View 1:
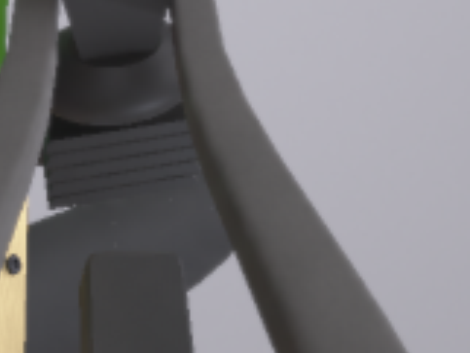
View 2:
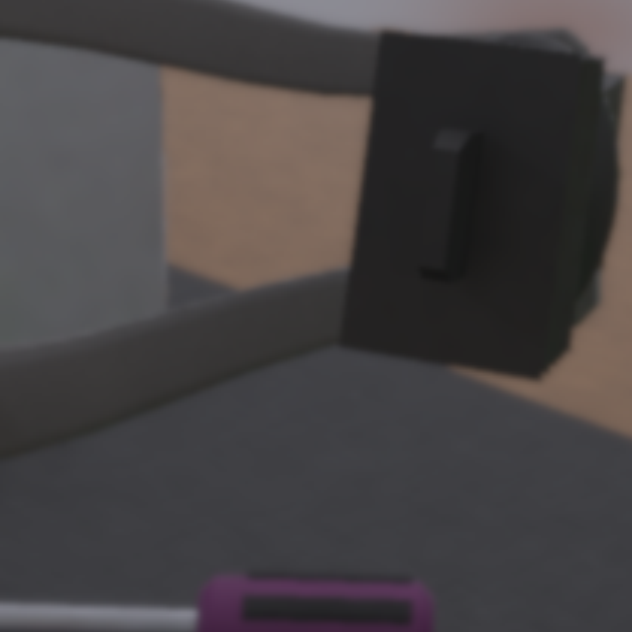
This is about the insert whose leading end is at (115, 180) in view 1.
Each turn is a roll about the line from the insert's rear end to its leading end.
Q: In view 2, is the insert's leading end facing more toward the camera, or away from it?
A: Toward
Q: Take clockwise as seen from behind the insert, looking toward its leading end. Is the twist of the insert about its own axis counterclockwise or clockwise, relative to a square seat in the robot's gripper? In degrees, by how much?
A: Counterclockwise, 10°
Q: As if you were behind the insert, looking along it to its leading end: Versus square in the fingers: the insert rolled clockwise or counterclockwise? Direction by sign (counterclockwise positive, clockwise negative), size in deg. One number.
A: +10
